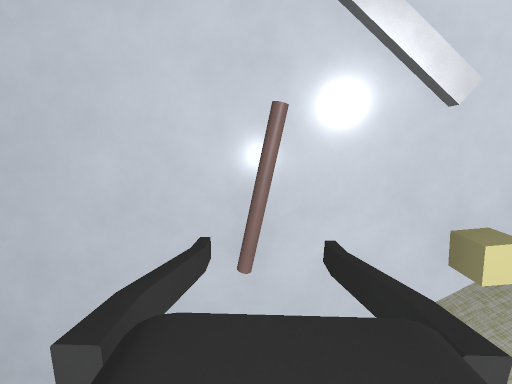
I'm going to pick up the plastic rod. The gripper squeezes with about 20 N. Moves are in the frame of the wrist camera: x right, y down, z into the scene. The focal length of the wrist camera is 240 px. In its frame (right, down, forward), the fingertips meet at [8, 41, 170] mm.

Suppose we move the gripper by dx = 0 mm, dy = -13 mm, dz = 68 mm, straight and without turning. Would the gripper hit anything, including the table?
No

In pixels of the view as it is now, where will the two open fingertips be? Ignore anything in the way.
[224, 218] and [304, 220]
